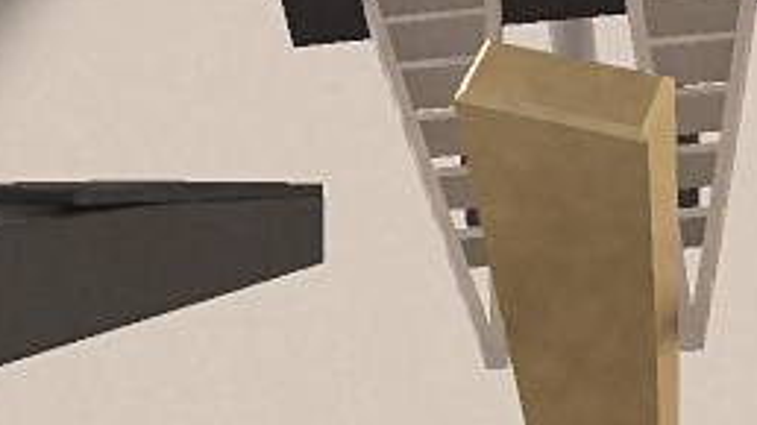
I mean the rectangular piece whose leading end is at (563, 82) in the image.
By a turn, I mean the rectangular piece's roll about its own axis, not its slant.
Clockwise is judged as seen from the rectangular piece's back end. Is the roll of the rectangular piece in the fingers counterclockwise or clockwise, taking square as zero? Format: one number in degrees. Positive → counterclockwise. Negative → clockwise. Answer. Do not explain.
24
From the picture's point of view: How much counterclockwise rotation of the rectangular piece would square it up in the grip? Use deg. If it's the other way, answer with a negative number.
24
